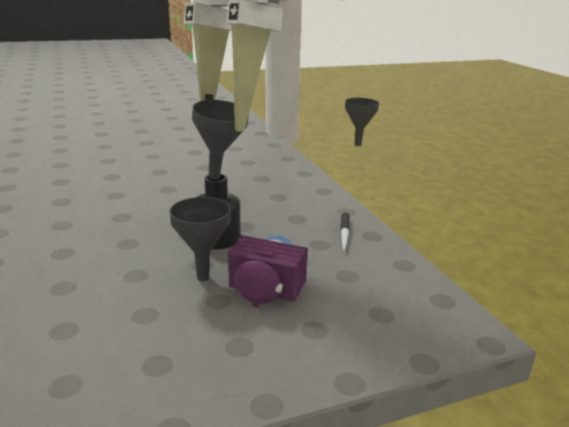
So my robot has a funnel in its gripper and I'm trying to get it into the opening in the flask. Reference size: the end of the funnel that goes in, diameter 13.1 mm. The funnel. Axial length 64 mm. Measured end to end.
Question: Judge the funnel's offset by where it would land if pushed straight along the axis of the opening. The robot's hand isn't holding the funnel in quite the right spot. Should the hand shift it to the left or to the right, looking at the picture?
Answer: It should shift it to the right.

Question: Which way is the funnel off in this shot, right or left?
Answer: It's off to the left.

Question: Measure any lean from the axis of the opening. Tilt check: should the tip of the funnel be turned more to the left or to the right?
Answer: right

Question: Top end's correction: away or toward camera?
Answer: away

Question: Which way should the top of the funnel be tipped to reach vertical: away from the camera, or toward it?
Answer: away

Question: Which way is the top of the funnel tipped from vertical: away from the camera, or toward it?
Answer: toward
